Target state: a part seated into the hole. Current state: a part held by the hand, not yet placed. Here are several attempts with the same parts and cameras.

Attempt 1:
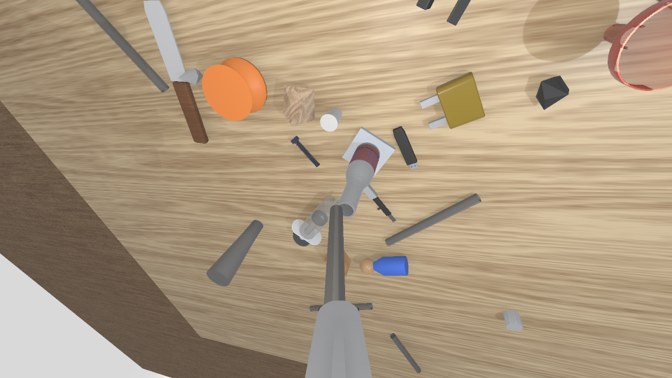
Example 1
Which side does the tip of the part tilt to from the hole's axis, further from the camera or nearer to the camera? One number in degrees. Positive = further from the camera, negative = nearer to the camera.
17.8

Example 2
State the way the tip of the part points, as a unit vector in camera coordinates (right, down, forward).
[0.00, -0.39, 0.92]

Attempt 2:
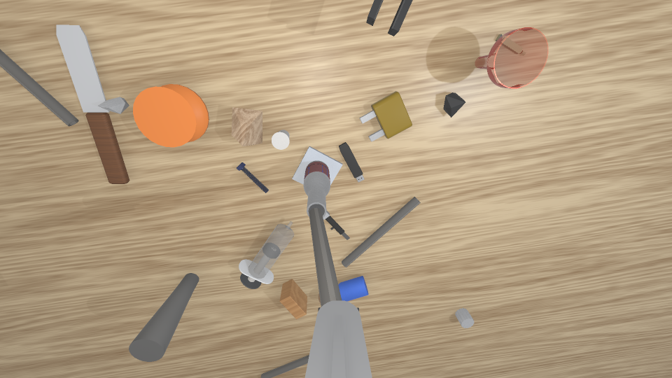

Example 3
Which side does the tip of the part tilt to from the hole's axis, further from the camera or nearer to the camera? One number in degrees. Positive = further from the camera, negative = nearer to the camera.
1.2

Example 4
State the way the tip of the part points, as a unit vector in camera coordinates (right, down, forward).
[-0.16, -0.37, 0.92]
